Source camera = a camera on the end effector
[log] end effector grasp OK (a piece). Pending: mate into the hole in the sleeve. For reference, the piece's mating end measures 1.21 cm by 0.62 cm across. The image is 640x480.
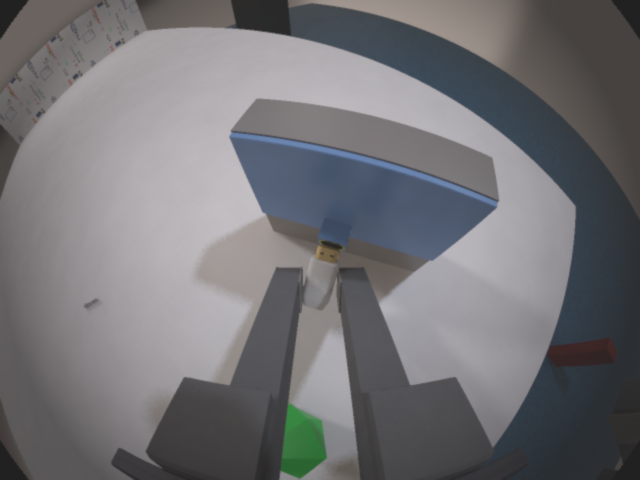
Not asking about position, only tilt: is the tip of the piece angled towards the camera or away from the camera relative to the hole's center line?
towards
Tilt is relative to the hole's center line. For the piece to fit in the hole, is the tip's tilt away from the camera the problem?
No
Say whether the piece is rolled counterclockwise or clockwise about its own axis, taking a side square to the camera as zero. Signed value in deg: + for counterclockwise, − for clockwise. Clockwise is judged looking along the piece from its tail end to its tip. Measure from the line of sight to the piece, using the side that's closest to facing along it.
4
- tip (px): (329, 247)
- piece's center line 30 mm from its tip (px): (315, 297)
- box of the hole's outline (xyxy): [320, 240, 342, 249]
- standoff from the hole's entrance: 1.7 mm
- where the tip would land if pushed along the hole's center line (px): (330, 244)
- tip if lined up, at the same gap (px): (330, 247)
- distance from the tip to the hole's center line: 0.9 mm
